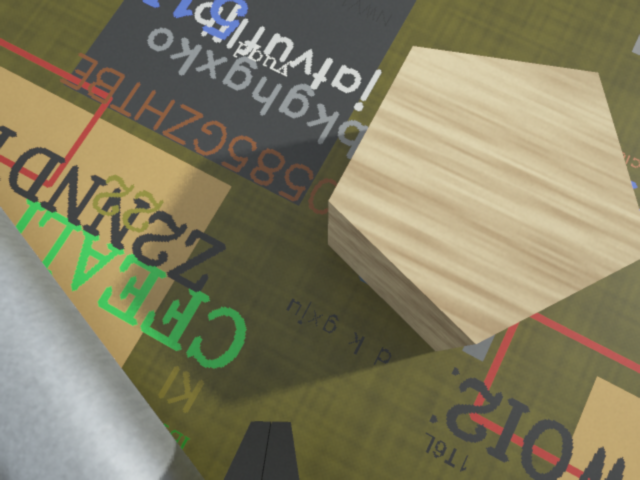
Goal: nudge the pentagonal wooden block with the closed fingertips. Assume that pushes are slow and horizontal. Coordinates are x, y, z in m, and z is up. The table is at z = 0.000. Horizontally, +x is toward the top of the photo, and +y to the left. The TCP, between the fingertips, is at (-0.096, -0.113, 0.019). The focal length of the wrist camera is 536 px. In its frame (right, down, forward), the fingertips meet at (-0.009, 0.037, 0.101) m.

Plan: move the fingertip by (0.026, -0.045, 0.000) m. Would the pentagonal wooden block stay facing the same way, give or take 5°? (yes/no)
no

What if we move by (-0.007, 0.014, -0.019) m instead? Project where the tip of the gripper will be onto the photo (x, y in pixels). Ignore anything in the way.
(214, 458)
